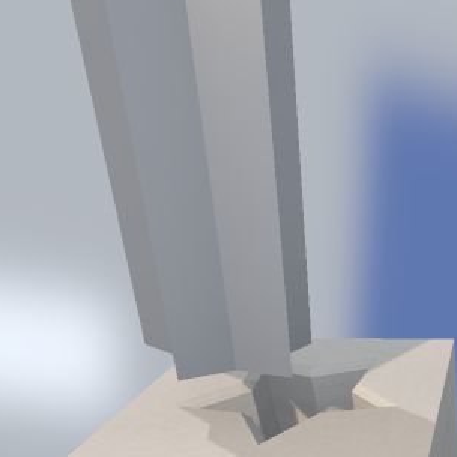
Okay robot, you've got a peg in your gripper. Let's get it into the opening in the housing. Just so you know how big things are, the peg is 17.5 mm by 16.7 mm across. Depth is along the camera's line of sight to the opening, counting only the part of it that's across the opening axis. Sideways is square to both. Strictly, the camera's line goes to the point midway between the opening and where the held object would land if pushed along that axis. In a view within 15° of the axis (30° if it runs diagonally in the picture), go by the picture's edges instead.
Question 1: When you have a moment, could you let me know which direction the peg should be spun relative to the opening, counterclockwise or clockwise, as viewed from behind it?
Counterclockwise

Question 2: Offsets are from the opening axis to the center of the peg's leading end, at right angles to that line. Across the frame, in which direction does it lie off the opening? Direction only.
left

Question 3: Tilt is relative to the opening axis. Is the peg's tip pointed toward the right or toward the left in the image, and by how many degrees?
Toward the left, 7°

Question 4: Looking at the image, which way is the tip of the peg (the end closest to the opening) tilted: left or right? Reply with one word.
left

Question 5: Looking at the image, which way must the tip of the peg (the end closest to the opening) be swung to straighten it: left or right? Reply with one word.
right
